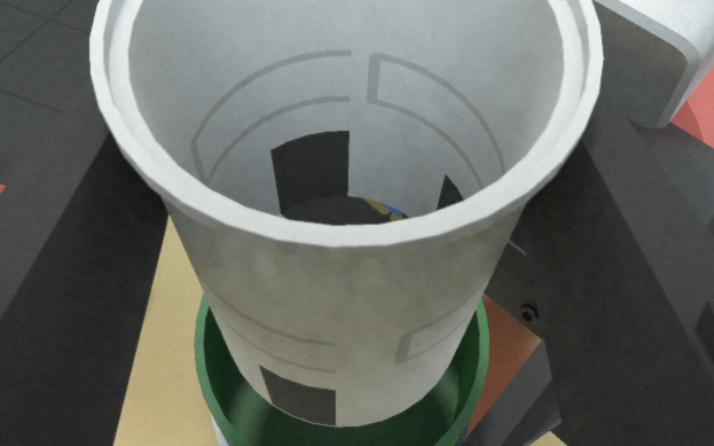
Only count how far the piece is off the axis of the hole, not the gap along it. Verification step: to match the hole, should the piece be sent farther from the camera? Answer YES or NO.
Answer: NO
